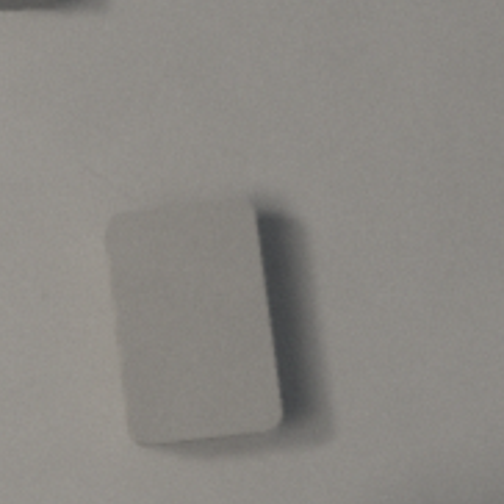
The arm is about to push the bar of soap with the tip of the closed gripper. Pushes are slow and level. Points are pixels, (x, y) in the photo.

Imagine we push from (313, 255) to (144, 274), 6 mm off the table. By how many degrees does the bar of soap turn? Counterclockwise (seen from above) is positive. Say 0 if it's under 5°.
39
